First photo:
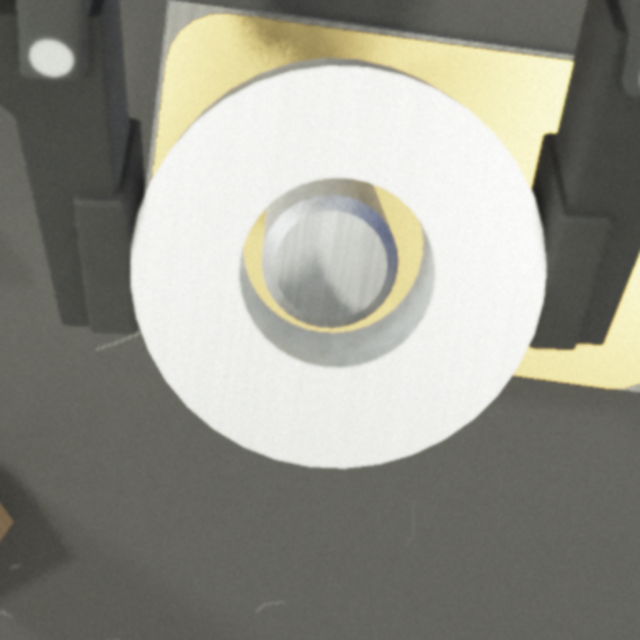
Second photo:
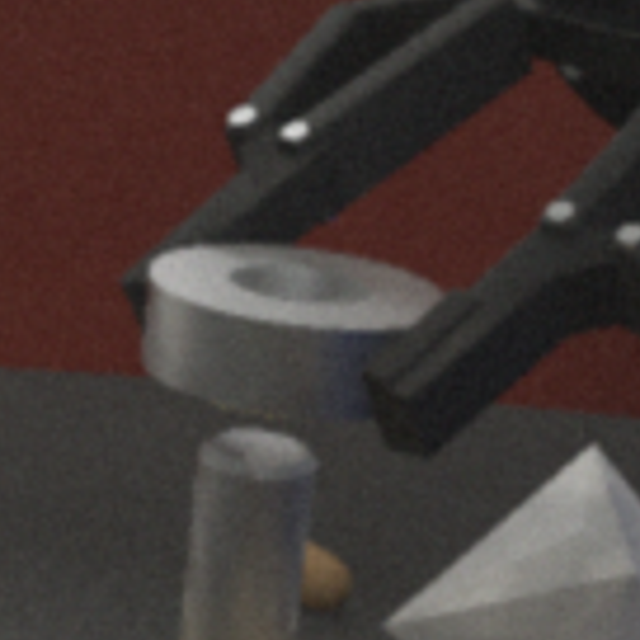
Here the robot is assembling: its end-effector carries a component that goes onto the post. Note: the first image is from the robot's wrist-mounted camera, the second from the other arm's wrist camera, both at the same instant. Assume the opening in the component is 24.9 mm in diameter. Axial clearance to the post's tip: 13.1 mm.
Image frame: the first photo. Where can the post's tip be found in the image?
(330, 265)
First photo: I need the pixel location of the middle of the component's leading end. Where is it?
(332, 246)
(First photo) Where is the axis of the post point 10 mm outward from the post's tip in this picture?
(332, 282)
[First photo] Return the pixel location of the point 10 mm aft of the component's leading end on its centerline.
(335, 263)
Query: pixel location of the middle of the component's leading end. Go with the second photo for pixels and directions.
(290, 371)
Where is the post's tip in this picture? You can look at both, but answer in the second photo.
(259, 447)
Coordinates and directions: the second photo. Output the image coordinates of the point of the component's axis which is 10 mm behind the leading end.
(296, 316)
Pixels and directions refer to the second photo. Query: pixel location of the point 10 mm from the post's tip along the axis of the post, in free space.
(265, 393)
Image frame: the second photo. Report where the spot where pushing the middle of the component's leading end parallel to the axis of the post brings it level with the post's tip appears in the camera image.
(282, 441)
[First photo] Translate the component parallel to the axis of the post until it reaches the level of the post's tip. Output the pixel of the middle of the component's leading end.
(329, 226)
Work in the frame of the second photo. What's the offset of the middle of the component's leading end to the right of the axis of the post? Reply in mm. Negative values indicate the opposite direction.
4
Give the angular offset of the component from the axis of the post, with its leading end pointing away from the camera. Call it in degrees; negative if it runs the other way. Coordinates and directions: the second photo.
0
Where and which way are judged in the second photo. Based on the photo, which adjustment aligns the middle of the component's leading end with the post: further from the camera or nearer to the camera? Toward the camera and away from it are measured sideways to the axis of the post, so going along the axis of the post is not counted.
nearer
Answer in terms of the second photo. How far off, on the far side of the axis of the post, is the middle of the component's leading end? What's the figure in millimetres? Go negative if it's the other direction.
5
